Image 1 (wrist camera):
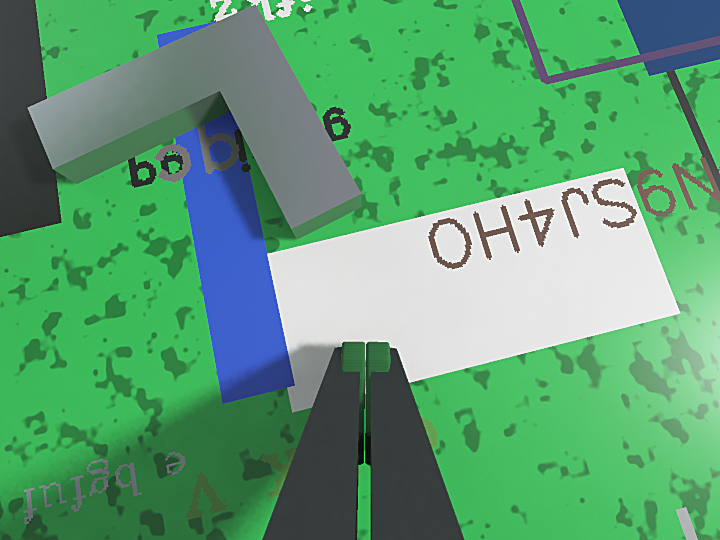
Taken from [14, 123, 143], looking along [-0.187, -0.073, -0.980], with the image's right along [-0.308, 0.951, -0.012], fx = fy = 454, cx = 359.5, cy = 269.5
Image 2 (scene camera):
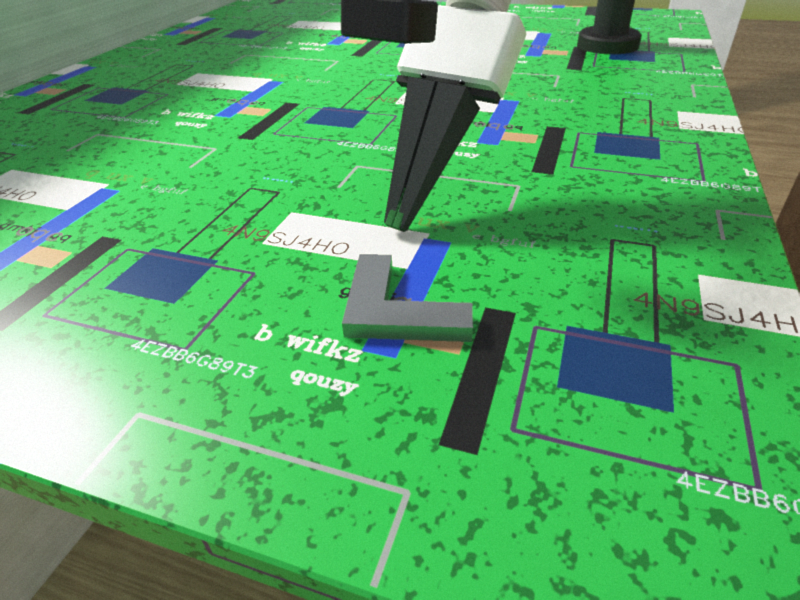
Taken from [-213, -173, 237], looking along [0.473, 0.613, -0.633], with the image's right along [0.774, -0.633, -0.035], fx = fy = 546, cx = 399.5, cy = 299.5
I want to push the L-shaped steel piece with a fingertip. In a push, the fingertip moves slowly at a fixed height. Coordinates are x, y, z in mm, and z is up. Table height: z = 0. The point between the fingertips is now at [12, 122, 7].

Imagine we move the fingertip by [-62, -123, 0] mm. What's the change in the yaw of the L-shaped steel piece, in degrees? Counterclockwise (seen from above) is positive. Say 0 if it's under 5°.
-37

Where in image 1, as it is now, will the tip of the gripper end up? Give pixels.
[77, 64]

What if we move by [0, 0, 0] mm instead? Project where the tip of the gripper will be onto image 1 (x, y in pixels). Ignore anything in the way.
[365, 355]
